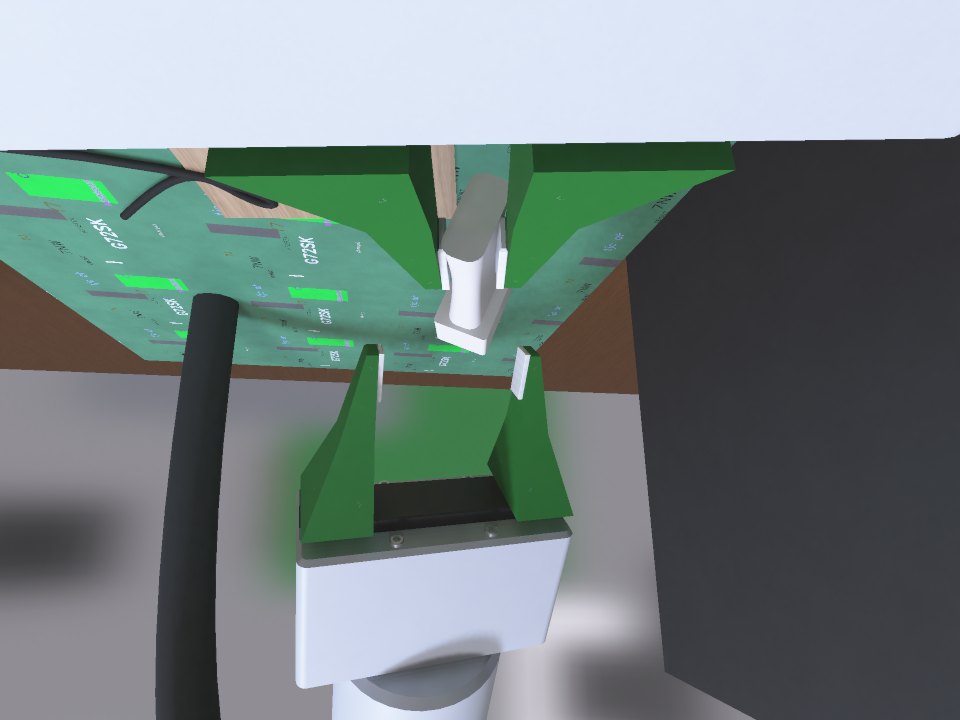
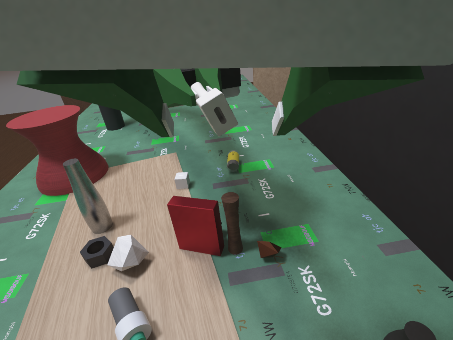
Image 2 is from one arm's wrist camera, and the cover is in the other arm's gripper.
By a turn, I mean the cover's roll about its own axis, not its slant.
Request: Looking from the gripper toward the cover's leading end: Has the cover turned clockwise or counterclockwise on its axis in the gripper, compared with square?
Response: clockwise

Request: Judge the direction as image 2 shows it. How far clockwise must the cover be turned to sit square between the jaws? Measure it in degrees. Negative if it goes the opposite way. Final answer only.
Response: 23

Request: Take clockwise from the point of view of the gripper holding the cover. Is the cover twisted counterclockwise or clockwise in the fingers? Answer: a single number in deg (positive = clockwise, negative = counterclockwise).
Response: 23

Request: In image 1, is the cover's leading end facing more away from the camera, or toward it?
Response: away
